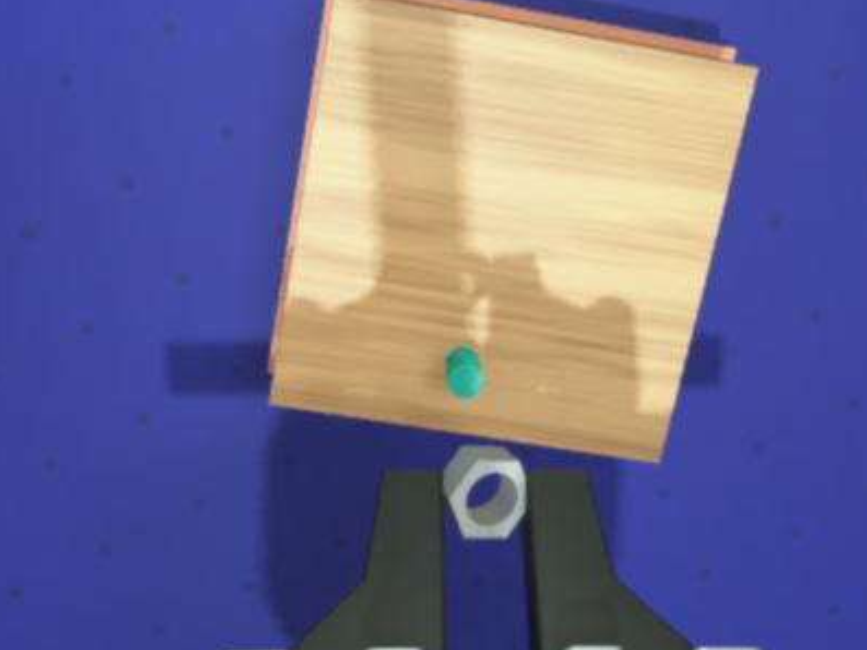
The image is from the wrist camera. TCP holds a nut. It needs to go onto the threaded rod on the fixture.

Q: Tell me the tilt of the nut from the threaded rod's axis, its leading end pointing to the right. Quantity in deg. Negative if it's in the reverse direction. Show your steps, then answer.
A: Leading end at [475, 482]
10 mm back along its center line: [508, 517]
If it were straight, that would be at [483, 525]
The difference has a component of 26.4 px to the right
At about 8.7 px/mm, that's 26.4 / 8.7 = 3.0 mm
Its back end leans asin(3.0 / 10) = 17° that way, so its leading end points to the left
Answer: -17
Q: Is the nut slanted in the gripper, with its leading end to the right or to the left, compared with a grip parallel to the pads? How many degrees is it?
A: 18 degrees left
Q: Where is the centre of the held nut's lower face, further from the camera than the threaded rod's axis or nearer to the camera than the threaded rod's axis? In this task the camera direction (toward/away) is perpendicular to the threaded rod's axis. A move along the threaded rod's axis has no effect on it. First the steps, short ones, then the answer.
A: Leading end at [475, 482], threaded rod at [466, 383]
Gap along the axis ≈ 36.9 mm
Pushed straight on, it lands at [456, 369]
Its miss has a component of 15.4 px nearer to the camera
Scale that way ≈ 5.82 px/mm
Offset = 15.4 / 5.82 = 2.6 mm
Answer: nearer
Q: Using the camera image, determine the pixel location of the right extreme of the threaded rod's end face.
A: [483, 380]
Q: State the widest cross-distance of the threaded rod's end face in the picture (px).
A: 36
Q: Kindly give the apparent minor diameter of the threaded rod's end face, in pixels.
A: 33
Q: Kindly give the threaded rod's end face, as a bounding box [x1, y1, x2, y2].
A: [448, 366, 483, 400]
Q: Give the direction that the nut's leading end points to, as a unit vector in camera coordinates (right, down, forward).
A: [-0.34, -0.15, 0.93]
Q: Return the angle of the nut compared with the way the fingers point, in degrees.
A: 49
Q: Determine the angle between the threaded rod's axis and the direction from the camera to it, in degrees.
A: 23
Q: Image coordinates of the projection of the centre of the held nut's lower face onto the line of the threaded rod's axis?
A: [487, 499]
